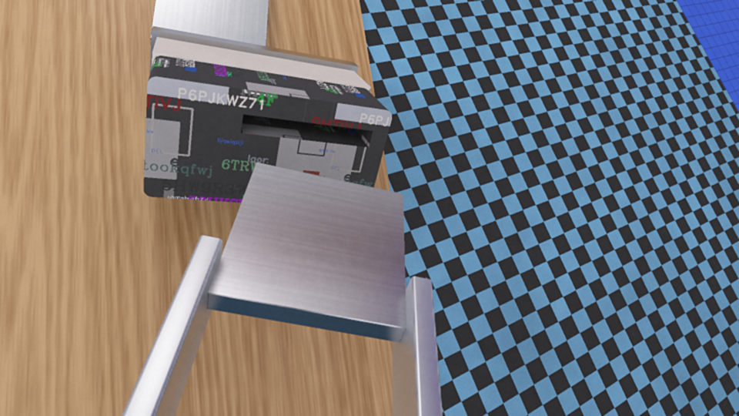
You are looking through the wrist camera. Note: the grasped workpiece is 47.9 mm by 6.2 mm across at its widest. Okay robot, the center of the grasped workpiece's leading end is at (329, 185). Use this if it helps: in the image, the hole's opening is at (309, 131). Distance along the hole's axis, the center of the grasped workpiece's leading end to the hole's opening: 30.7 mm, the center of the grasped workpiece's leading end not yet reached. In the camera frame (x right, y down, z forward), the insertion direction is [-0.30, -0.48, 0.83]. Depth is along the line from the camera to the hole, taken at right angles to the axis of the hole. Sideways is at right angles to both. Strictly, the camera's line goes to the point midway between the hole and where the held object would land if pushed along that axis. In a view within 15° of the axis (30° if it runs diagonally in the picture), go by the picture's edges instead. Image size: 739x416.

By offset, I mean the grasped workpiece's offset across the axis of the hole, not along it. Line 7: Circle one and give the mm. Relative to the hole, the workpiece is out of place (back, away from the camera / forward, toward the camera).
Back, away from the camera, 7 mm
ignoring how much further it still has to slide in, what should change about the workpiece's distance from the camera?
make it closer
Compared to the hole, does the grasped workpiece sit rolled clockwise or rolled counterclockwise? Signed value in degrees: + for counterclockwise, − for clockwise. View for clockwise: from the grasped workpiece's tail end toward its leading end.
1
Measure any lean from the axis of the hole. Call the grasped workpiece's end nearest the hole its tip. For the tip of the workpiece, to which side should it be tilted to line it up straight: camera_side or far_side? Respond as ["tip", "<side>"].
["tip", "far_side"]
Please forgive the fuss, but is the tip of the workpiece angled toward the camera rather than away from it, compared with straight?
Yes
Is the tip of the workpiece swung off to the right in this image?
Yes.
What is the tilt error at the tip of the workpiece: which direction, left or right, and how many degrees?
Right, 21°
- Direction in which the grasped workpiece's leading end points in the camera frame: [0.03, -0.63, 0.77]
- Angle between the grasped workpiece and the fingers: 0°
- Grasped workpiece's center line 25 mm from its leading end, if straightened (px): (349, 224)
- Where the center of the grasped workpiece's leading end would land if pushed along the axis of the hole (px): (311, 149)
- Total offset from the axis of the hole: 7 mm
